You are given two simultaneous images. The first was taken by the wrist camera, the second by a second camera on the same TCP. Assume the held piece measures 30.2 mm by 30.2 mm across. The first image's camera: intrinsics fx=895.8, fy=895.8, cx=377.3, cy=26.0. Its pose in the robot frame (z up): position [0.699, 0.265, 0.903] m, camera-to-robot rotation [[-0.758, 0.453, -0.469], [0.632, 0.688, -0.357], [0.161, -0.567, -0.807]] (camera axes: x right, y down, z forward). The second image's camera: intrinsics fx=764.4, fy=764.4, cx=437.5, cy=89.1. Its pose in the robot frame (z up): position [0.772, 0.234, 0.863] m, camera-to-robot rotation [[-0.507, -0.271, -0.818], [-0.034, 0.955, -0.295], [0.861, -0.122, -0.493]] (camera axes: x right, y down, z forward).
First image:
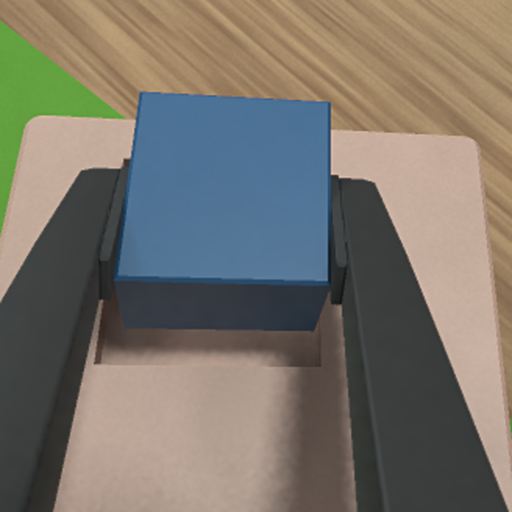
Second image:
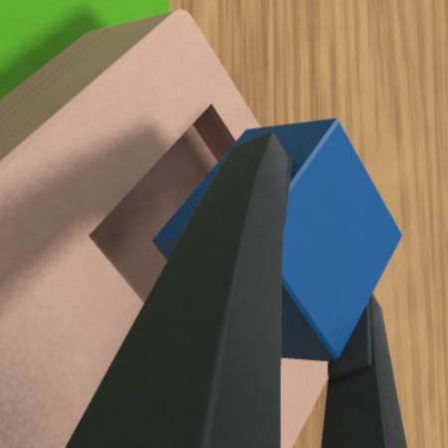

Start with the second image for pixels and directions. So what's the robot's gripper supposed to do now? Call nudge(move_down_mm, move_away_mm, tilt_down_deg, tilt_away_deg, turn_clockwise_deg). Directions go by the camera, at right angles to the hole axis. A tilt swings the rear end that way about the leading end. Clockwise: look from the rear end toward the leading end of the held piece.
nudge(-1.1, -0.9, 0, 0, 0)
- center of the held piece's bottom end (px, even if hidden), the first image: [226, 241]
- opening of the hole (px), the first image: [217, 257]
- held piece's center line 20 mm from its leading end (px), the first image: [230, 192]
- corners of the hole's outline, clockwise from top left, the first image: [123, 158], [322, 166], [321, 366], [93, 364]
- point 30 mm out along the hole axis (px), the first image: [220, 186]
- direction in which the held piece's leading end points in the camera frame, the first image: [-0.16, 0.56, 0.81]
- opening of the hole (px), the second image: [207, 234]
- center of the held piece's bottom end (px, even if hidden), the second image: [241, 239]
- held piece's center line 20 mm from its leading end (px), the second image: [322, 236]
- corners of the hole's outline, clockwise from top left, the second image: [211, 103], [296, 233], [203, 375], [88, 235]
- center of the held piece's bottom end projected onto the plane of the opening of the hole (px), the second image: [211, 240]
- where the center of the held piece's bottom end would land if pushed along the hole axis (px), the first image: [225, 258]

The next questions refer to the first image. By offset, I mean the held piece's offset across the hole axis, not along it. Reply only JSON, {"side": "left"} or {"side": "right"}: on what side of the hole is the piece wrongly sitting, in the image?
{"side": "right"}
